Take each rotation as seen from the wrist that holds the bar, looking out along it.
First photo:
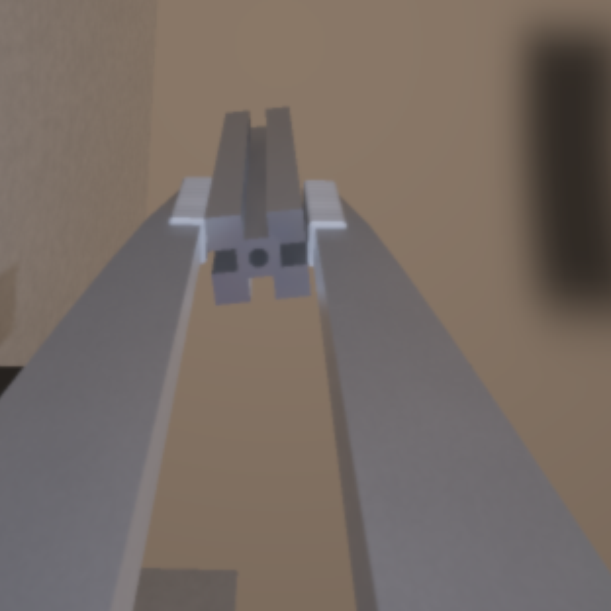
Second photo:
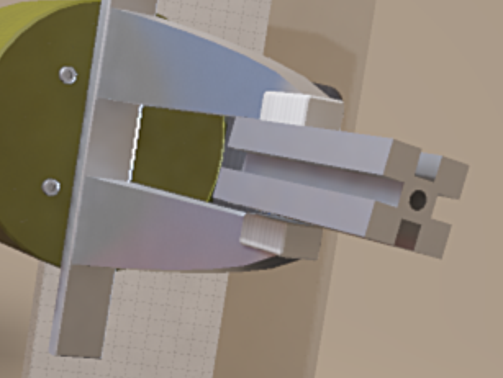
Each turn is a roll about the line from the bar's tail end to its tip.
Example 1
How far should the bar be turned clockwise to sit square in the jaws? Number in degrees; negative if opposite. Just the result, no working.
8

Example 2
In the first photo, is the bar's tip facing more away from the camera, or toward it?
away

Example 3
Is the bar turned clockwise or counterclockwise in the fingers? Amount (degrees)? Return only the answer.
8° counterclockwise
